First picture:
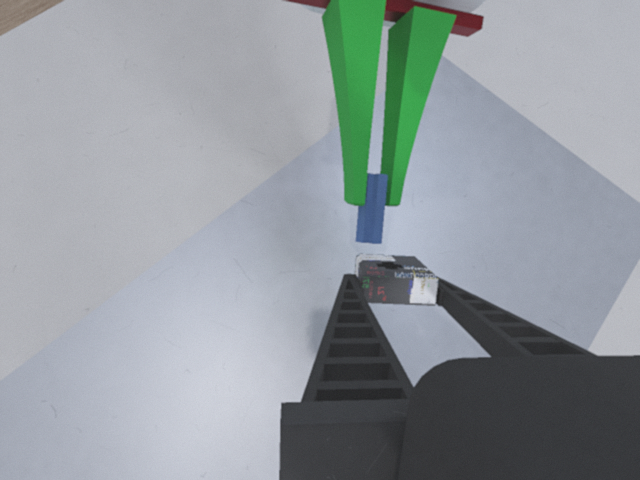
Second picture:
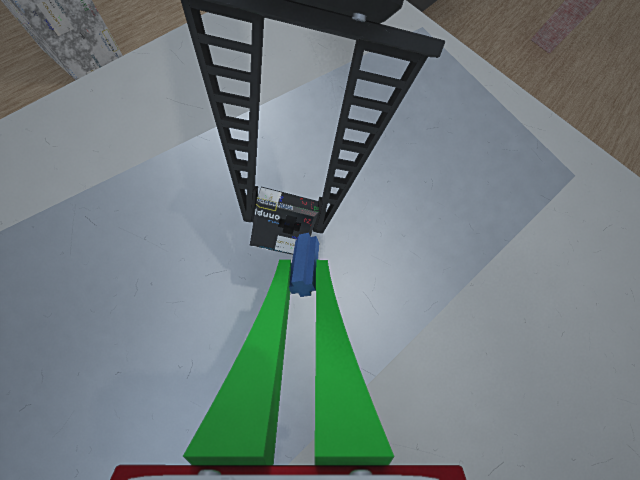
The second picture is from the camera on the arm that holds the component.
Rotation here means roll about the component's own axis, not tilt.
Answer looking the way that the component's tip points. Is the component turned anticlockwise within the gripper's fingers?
Yes
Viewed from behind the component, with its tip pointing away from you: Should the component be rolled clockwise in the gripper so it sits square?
Yes
